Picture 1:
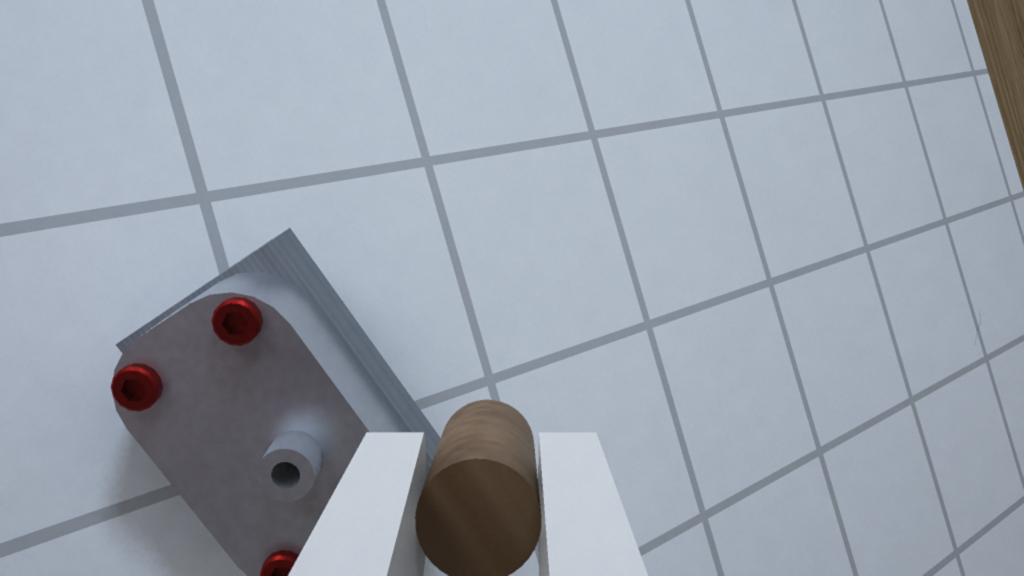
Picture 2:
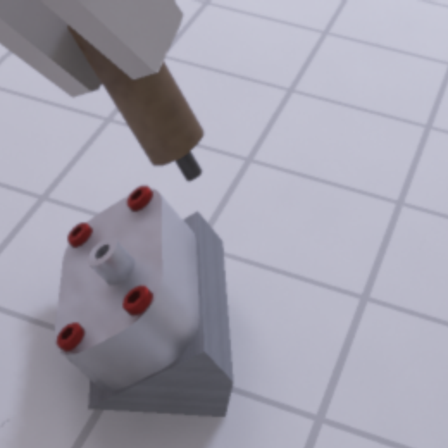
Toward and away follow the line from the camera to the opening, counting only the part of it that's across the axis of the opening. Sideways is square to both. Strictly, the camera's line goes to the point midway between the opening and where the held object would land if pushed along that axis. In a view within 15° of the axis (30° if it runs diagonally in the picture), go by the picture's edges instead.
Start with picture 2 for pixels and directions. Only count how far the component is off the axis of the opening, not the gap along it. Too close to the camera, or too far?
Too close.
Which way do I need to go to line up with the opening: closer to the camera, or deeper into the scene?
Deeper into the scene.
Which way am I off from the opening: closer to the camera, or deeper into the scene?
Closer to the camera.
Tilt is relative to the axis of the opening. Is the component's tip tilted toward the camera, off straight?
Yes.
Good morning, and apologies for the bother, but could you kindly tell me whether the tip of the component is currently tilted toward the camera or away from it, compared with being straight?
Toward
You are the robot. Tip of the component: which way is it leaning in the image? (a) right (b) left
b
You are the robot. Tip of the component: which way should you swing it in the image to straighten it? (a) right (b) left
a
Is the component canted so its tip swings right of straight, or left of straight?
Left
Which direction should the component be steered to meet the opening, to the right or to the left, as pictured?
It should be steered to the left.
